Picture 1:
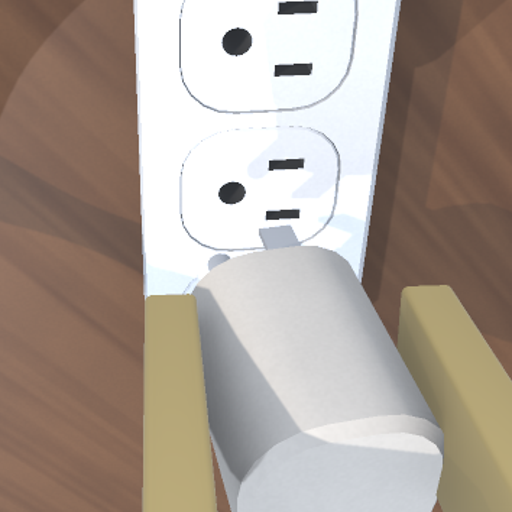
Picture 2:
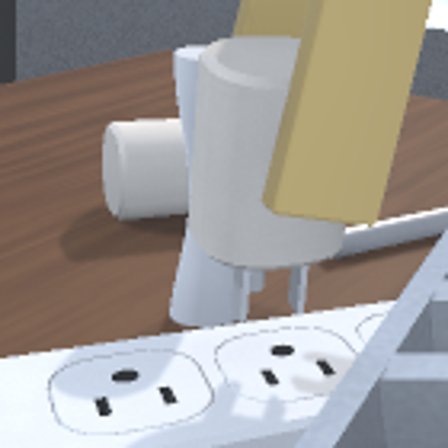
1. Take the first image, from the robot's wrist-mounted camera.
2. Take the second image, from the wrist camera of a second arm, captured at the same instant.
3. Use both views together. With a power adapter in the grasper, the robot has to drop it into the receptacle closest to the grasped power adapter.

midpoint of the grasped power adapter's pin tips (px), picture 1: (247, 257)
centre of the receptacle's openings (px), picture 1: (260, 191)
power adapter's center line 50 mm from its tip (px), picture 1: (330, 461)
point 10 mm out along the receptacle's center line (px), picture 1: (268, 220)
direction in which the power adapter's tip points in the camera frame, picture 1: [-0.20, -0.53, 0.82]
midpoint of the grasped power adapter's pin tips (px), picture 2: (260, 301)
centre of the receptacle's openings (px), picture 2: (290, 362)
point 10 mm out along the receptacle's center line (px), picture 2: (292, 321)
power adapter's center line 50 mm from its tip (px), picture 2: (279, 90)
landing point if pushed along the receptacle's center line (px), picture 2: (258, 357)
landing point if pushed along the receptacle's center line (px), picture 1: (237, 216)

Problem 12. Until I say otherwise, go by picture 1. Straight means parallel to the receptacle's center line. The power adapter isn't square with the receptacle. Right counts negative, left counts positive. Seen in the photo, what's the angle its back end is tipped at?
-5°

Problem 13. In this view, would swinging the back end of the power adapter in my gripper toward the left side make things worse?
No

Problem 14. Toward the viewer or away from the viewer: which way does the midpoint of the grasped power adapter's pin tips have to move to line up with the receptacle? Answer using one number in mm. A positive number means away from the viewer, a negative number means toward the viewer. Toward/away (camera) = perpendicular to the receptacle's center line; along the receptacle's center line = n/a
-4.7

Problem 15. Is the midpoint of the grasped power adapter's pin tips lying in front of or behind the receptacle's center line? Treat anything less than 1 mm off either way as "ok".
behind

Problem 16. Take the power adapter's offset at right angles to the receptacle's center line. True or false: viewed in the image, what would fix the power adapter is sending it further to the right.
True

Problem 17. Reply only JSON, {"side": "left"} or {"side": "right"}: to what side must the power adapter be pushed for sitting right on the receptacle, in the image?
{"side": "right"}

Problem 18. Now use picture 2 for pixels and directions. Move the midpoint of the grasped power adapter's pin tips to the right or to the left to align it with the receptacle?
right

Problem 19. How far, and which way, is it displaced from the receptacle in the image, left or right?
7.2 mm left
